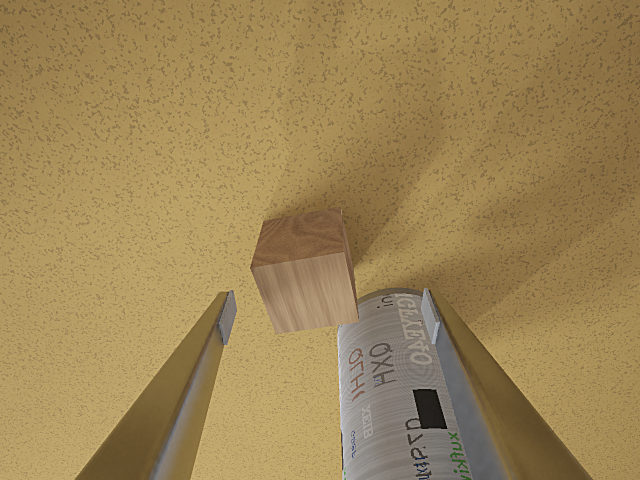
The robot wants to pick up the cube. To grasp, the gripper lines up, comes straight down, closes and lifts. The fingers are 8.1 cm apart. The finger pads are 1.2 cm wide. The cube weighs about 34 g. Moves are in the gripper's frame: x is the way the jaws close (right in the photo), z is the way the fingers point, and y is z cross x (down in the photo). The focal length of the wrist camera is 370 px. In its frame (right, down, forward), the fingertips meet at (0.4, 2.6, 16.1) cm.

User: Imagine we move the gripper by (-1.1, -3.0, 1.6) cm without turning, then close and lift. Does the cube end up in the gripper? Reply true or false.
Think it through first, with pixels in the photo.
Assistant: Open fingertips: (208, 222) and (397, 220)
Their height above the table: 1.9 cm
Way in: clear.
The fingers overlap it by 1.9 cm from their tips.
They meet a corner or a slope.
That's too steep for friction to hold.
Answer: false

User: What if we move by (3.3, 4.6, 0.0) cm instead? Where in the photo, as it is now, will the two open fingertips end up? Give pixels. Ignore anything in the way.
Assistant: (313, 369) and (476, 368)

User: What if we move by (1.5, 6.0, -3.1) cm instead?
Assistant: (273, 444) and (453, 444)

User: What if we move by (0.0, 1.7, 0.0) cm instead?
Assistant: (240, 327) and (417, 326)

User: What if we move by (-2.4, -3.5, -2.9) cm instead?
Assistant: (127, 278) and (381, 275)

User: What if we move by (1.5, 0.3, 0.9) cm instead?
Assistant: (272, 292) and (450, 290)

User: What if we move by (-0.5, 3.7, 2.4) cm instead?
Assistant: (245, 321) and (395, 320)

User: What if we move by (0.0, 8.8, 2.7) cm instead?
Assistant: (264, 377) and (394, 376)
